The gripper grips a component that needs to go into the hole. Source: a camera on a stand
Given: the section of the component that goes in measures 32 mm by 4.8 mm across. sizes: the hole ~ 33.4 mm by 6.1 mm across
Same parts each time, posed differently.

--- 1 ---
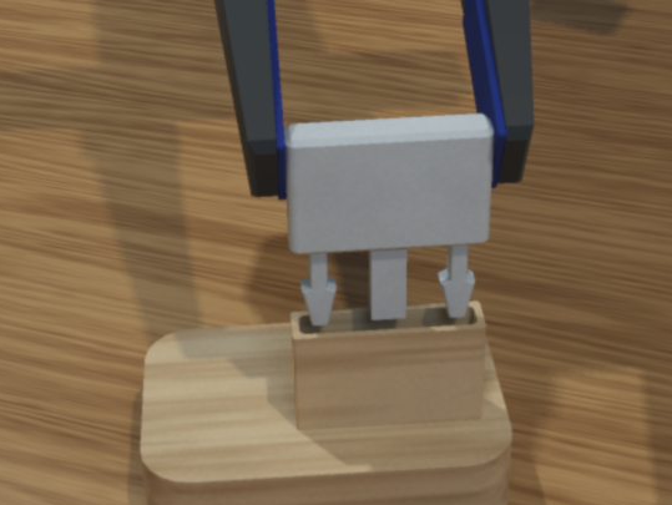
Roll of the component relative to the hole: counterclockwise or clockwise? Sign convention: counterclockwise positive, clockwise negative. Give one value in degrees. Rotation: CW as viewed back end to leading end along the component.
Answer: 0
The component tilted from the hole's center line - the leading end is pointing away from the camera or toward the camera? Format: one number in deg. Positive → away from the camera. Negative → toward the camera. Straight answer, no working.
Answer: 0
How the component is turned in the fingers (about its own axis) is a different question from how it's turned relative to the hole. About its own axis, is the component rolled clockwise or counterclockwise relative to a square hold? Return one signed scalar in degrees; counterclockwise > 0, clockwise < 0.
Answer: 0
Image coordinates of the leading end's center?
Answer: [387, 313]
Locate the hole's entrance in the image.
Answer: [387, 319]

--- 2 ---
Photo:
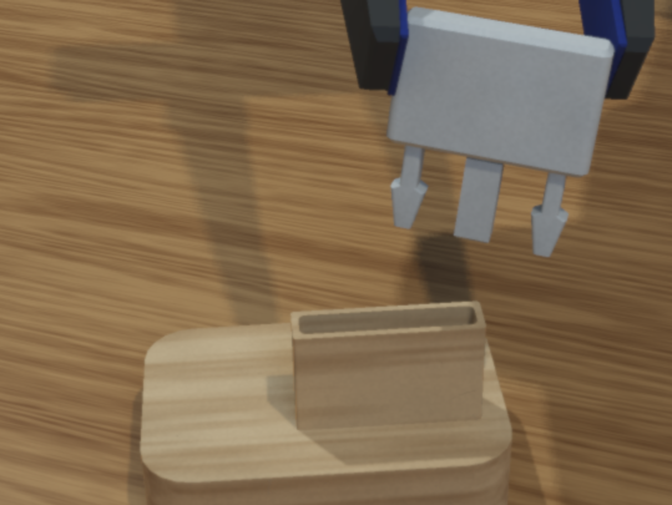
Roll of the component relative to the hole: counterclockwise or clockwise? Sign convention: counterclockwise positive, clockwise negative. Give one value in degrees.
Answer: -19
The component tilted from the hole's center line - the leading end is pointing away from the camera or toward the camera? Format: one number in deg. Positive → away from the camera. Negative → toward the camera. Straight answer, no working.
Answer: -6
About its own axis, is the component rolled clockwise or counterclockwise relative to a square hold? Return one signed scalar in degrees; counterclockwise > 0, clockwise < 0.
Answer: -19
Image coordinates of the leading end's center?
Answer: [472, 236]
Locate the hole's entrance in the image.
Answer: [387, 319]

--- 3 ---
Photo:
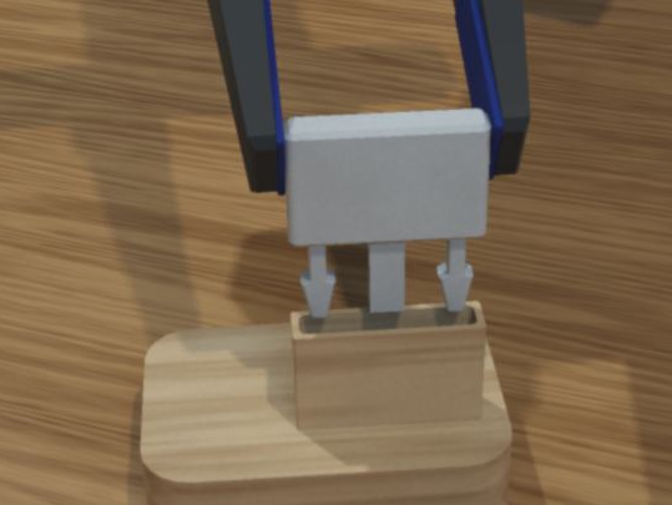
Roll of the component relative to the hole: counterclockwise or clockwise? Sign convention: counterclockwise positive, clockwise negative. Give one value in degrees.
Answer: -1
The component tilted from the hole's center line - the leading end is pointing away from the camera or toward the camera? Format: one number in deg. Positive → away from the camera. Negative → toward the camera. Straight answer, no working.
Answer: 0
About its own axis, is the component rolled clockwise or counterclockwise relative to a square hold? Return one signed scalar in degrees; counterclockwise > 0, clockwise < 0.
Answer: -3
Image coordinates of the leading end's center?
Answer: [386, 306]
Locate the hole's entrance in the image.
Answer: [387, 319]

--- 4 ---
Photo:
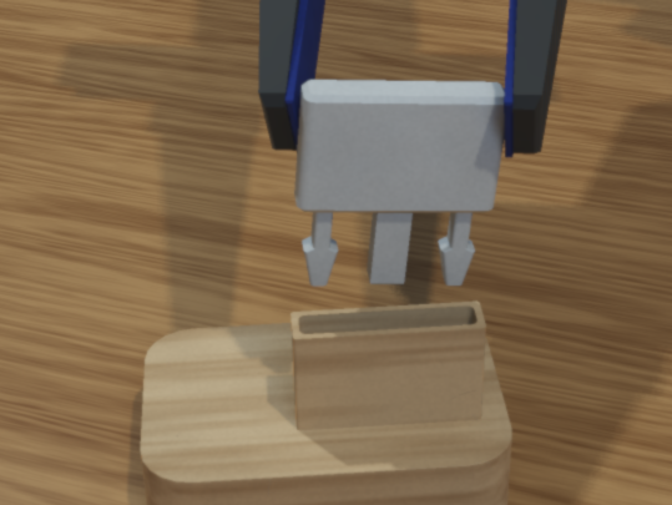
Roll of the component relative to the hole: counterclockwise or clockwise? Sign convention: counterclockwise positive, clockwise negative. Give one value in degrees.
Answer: 2
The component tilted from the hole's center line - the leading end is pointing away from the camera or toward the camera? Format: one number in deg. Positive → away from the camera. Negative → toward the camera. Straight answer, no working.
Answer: -1
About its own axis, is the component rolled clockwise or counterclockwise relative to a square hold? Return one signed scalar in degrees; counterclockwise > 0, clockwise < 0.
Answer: 15
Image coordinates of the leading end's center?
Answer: [385, 278]
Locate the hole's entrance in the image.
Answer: [387, 319]
